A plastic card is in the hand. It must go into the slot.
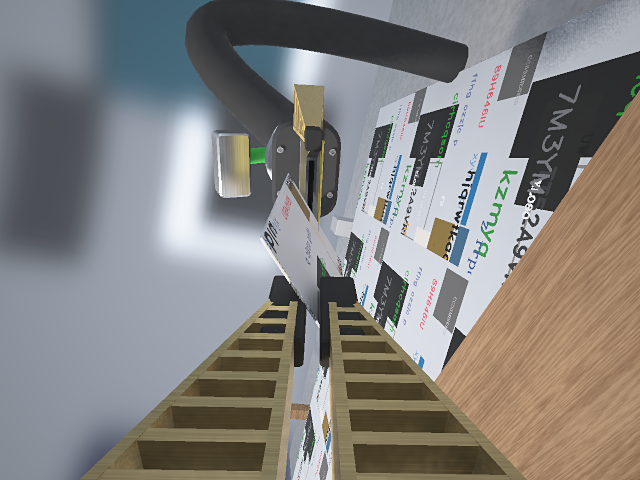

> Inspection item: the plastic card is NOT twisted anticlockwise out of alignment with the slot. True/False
False
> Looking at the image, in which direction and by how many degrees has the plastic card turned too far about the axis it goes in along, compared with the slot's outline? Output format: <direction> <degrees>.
counterclockwise 32
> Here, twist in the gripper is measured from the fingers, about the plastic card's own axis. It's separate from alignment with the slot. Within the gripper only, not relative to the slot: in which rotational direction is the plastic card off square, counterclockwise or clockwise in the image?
Counterclockwise
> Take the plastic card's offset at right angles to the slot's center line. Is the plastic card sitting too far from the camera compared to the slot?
Yes
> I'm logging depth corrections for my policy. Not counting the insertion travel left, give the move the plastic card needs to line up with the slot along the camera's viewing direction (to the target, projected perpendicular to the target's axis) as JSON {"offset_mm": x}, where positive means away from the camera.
{"offset_mm": -1}
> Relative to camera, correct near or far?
Near
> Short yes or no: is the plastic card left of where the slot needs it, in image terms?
No
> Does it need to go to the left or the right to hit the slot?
left
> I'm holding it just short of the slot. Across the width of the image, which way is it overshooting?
To the right.
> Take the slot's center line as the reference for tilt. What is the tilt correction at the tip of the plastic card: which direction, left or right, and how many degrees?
Right, 2°
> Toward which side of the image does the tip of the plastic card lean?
Left
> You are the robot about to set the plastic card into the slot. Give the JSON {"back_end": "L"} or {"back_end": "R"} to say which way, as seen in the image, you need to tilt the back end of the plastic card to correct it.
{"back_end": "L"}
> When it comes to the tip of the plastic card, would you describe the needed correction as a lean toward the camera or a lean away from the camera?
Toward
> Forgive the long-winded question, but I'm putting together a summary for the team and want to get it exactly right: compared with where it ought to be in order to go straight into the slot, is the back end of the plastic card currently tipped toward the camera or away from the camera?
Toward
